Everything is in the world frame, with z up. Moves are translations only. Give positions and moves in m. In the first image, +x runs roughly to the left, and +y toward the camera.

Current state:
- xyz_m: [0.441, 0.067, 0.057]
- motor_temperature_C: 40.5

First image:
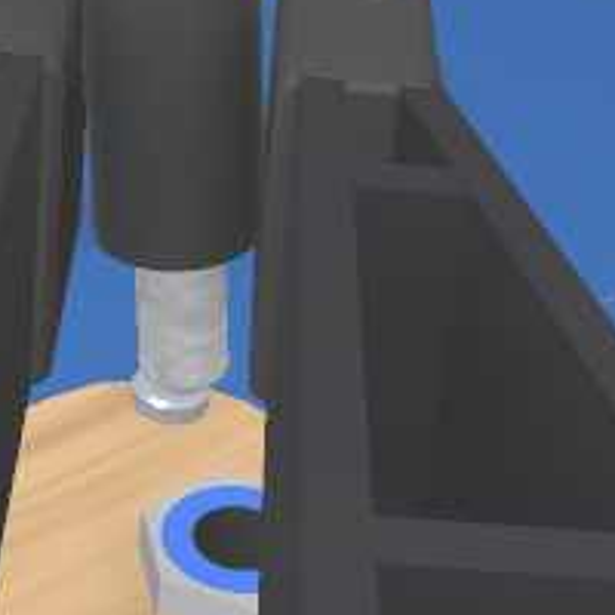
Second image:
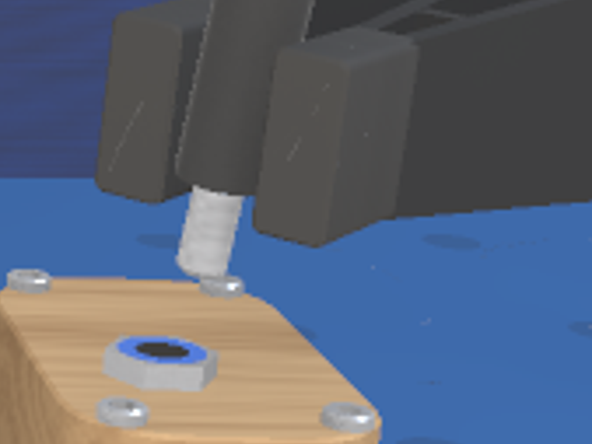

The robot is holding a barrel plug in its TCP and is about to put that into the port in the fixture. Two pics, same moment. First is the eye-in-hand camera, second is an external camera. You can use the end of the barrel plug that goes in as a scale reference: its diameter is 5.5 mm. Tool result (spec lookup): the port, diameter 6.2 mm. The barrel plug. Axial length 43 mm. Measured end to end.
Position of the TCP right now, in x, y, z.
[0.441, 0.067, 0.057]
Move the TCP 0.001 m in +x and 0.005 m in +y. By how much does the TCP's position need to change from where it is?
[0.001, 0.005, 0.000]
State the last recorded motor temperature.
40.5 C
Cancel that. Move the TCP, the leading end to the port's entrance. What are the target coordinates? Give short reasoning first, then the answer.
Now at [0.441, 0.067, 0.057]
Move by [-0.005, 0.002, -0.011]
x: 0.441 - 0.005 = 0.436
y: 0.067 + 0.002 = 0.069
z: 0.057 - 0.011 = 0.046
So: [0.436, 0.069, 0.046]
